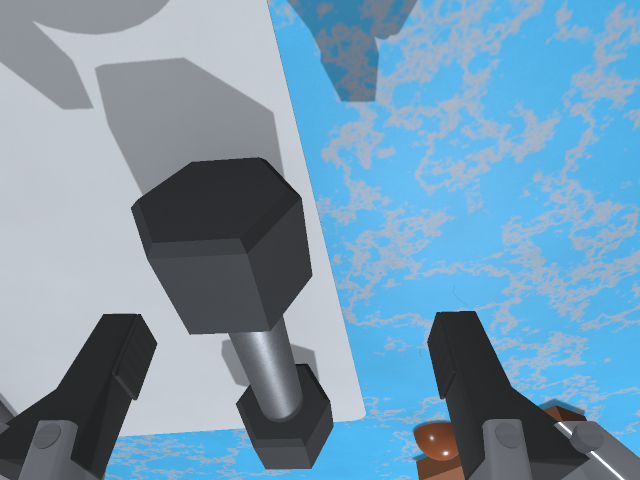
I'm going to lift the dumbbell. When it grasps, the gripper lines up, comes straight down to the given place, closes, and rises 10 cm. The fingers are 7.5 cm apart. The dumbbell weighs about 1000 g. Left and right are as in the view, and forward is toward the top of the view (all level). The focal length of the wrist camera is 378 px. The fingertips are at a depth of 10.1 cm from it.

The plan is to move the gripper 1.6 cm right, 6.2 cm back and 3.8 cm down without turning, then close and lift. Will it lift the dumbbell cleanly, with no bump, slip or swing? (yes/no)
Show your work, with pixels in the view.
Open fingertips: (255, 335) and (421, 334)
Their height above the table: 2.1 cm
Way in: a finger hits the dumbbell at (248, 355).
Answer: no
